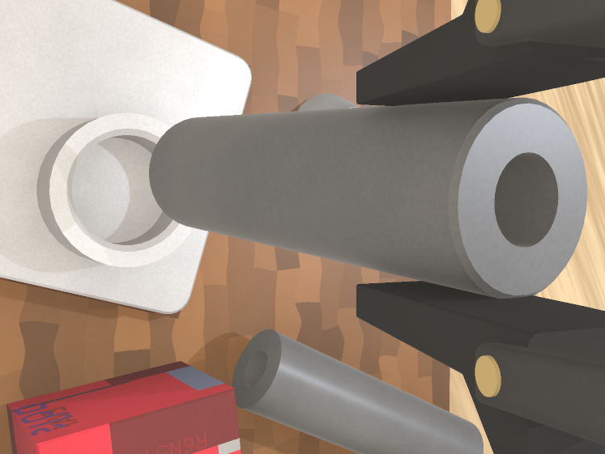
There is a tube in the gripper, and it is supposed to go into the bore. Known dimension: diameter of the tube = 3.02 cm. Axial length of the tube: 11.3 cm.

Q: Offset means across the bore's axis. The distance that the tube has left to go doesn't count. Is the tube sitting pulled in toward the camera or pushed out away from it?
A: Pushed out away from the camera, 8 mm.

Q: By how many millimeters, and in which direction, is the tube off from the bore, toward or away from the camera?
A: 8 mm away from the camera

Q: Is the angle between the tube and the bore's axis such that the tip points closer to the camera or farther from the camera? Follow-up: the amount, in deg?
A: 2 degrees closer

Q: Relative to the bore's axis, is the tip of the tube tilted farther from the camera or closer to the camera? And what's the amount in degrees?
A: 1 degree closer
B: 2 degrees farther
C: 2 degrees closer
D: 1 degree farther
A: C

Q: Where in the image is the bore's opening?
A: (130, 190)

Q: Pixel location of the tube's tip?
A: (202, 172)

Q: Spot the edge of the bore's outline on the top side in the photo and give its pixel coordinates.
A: (128, 134)

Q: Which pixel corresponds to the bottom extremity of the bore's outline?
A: (133, 245)

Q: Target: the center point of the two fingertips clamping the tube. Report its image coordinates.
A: (408, 194)

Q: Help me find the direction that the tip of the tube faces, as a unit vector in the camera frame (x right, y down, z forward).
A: [-0.58, -0.06, 0.81]

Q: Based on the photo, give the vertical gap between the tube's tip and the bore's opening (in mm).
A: 37

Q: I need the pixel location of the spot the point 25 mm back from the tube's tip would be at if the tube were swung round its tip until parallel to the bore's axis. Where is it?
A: (243, 170)

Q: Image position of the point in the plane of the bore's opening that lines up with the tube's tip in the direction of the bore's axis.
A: (156, 175)

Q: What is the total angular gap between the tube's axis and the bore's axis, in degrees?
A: 4
